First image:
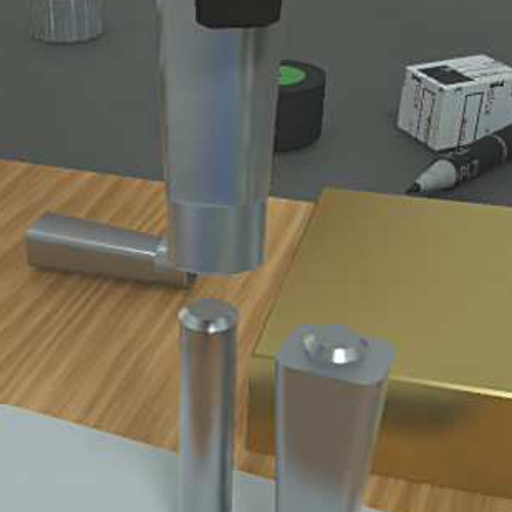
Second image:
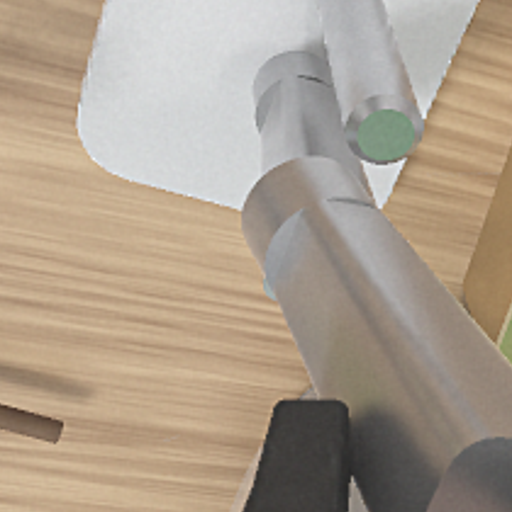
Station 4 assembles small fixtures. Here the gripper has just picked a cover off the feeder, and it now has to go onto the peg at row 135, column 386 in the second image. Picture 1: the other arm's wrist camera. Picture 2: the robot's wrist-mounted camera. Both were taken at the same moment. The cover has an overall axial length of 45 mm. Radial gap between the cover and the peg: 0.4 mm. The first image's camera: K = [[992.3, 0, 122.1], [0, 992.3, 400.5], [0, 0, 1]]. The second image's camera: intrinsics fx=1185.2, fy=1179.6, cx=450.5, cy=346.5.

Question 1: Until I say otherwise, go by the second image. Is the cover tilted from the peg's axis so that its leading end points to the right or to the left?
Left
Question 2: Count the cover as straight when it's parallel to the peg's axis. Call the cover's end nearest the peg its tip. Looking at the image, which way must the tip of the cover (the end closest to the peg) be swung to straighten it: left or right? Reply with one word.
right
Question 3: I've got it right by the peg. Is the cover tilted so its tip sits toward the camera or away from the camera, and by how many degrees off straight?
Tip toward the camera, 2°
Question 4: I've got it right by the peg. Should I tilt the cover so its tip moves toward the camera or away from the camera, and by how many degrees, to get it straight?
Tip away from the camera, 2°
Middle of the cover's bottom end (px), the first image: (215, 261)
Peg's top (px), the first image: (209, 308)
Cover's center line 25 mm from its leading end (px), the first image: (219, 58)
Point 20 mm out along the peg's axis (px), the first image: (211, 180)
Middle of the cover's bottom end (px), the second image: (302, 211)
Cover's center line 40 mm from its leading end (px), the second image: (464, 474)
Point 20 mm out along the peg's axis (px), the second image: (413, 234)
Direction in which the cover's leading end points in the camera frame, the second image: [-0.40, -0.58, 0.71]
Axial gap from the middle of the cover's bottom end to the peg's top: 13 mm
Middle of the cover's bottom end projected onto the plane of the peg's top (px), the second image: (293, 146)
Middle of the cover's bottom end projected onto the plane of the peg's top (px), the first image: (213, 347)
